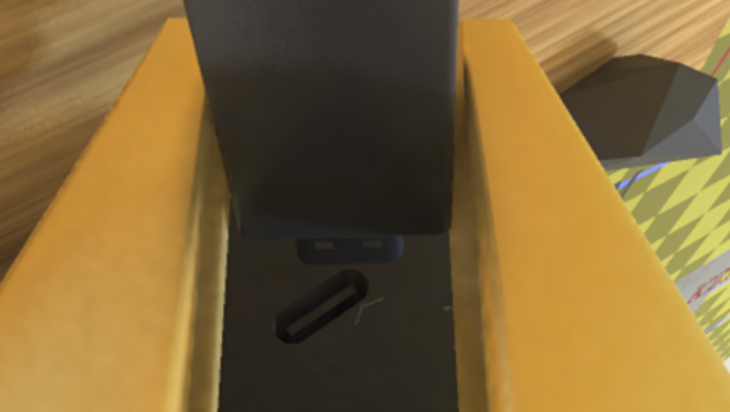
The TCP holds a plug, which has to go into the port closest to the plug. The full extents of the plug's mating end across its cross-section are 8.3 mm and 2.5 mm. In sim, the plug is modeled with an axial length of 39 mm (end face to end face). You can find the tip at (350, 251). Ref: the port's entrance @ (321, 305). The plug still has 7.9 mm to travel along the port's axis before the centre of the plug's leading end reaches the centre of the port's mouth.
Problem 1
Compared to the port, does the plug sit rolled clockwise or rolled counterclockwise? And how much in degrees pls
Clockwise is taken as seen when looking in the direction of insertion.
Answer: 36° clockwise

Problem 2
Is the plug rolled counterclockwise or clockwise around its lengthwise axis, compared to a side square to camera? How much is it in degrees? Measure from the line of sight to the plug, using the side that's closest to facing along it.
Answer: 5° clockwise

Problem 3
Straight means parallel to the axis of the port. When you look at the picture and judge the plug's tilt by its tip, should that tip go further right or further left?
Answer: The tip should go further left.

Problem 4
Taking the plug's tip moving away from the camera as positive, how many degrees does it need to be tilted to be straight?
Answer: 3°

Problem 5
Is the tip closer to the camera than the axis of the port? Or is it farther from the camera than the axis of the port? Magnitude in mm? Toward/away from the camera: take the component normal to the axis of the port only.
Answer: 1.0 mm farther

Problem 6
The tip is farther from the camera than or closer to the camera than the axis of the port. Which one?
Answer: farther

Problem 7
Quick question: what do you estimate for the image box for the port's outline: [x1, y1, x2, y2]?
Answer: [273, 269, 368, 344]

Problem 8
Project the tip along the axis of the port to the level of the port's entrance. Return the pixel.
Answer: (350, 293)

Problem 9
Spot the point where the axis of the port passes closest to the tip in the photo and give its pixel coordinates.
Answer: (319, 264)
